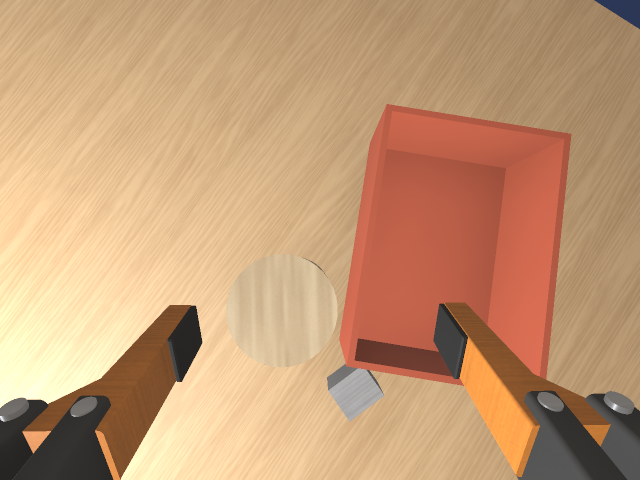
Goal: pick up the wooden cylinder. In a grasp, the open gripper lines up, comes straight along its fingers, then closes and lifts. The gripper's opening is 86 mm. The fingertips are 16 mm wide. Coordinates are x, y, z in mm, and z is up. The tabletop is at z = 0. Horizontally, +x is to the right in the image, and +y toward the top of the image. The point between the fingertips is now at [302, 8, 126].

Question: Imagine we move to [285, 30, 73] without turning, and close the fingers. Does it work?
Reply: Yes

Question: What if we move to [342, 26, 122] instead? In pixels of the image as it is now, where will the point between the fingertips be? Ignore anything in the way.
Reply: [422, 274]

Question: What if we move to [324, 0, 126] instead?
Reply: [380, 345]

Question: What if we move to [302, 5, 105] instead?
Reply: [318, 320]

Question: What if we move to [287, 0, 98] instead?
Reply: [285, 330]
